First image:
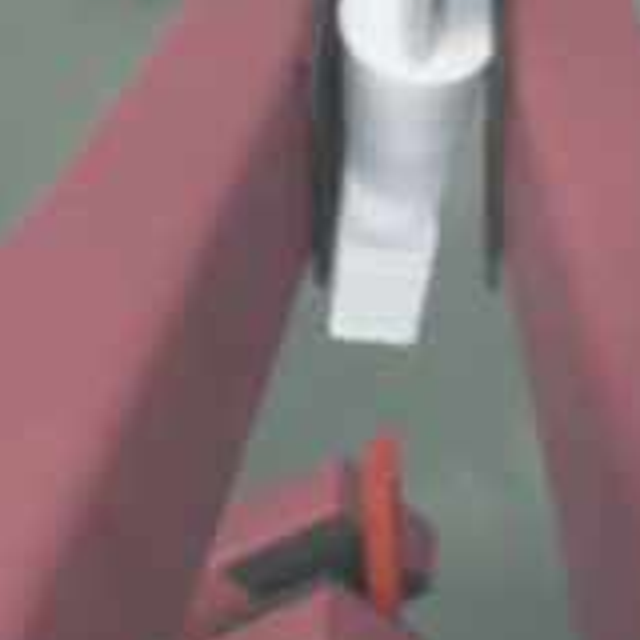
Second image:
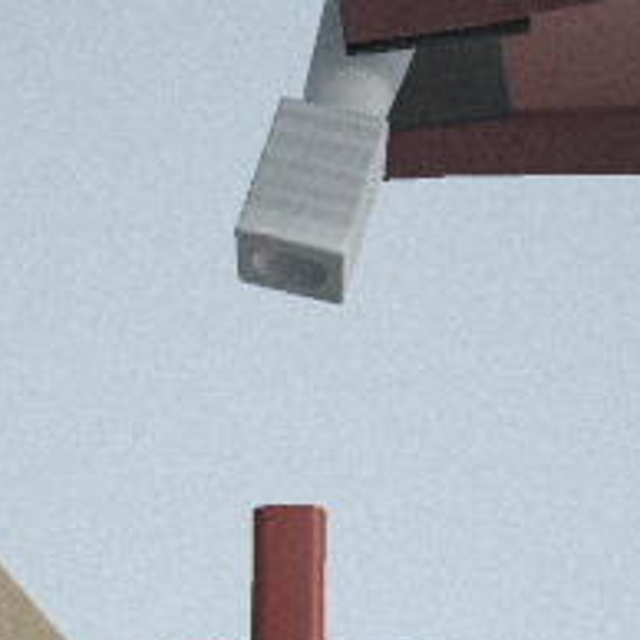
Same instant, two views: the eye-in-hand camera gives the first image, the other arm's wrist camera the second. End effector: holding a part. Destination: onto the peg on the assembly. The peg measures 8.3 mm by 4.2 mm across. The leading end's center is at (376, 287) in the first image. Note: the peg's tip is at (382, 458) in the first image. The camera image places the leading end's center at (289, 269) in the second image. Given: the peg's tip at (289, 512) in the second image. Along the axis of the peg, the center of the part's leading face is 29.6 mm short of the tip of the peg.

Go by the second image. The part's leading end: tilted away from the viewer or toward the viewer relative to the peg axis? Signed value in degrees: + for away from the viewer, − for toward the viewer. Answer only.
-6
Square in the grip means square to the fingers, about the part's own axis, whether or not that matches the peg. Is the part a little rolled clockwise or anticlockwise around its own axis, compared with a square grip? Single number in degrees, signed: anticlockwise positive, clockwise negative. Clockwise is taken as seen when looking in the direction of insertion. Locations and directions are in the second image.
-1
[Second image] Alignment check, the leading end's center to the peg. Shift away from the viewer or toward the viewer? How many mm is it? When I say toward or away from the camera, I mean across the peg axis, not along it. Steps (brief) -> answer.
The second image: leading end at (289, 269), peg at (289, 512)
The first image: leading end at (376, 287), peg at (382, 458)
Let g be the gap along the axis, d the offset away from the second image's camera, and s the offset to the right in the second image
s ≈ -0.2 mm
In the second image it looks 27.5 mm out along the axis: 0.93 g - 0.37 d = 27.5
In the first image it looks 0.0 mm across the axis (right is positive): 1.0 d - 0.05 s = 0.0
Solving: g = 29.6 mm, d = 0.0 mm
=> 0.0 mm
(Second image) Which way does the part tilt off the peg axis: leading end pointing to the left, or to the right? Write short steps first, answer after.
Leading end at (289, 269)
30 mm back along its center line: (356, 67)
If it were straight, that would be at (291, 37)
The difference has a component of 66.1 px to the right
At about 8.23 px/mm, that's 66.1 / 8.23 = 8.0 mm
Its tail end leans asin(8.0 / 30) = 15° that way, so its leading end points to the left
=> left
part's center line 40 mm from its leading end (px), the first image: (413, 62)
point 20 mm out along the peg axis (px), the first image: (378, 347)
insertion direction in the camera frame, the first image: [-0.01, 0.78, 0.62]
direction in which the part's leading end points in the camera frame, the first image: [-0.11, 0.58, 0.80]
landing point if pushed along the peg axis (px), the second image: (287, 511)
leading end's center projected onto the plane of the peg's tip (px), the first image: (381, 457)
